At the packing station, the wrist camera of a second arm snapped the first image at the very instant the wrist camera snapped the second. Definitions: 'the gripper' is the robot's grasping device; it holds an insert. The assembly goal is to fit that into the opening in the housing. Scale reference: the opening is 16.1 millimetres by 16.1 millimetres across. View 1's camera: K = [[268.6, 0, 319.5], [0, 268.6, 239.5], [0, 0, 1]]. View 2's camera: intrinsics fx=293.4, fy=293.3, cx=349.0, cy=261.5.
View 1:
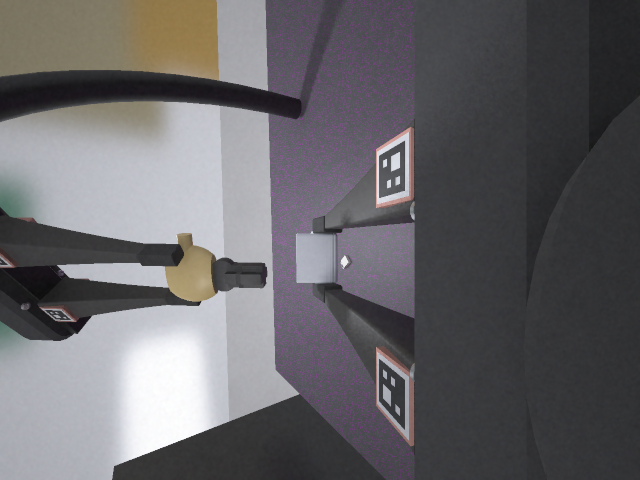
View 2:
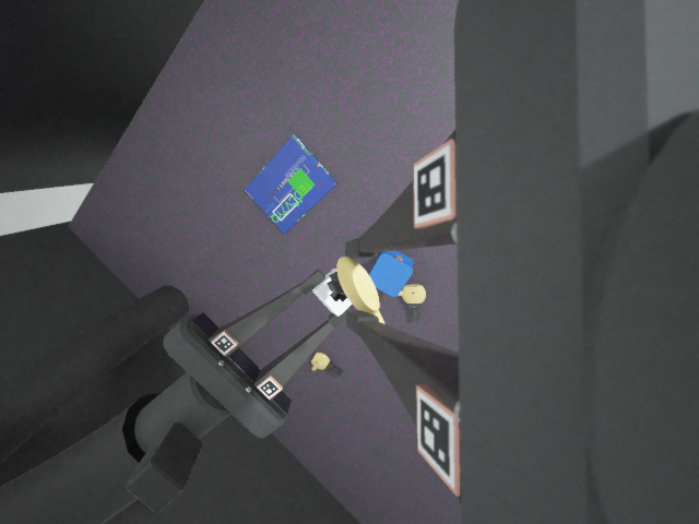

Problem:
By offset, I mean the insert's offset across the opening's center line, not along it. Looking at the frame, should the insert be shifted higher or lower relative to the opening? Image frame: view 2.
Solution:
Lower
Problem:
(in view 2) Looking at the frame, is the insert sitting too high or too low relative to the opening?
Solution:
Too high
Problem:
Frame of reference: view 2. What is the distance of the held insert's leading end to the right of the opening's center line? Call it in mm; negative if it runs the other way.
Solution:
-8.0
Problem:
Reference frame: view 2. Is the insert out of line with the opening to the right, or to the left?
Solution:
left
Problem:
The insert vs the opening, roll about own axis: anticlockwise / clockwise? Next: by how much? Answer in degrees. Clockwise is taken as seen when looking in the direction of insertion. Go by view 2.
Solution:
Clockwise, 14°
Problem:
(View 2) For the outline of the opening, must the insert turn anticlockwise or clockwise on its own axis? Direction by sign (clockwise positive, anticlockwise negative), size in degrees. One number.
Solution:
-14
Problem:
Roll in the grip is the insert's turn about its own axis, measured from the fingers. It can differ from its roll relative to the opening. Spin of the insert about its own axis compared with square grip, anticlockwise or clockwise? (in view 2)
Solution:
Anticlockwise
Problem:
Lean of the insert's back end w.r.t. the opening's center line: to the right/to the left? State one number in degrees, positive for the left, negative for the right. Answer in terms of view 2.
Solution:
0
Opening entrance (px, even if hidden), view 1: [299, 256]
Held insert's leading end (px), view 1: [264, 275]
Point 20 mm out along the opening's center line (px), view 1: [269, 256]
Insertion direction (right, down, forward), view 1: [1.00, 0.00, -0.07]
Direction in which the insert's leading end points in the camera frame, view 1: [1.00, 0.01, -0.07]
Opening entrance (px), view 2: [339, 292]
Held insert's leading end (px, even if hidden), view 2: [337, 282]
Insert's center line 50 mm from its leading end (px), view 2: [358, 286]
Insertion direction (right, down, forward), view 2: [-0.28, 0.03, 0.96]
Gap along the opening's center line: 23.3 mm
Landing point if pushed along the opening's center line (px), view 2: [330, 281]
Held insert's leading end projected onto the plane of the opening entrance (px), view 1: [300, 275]
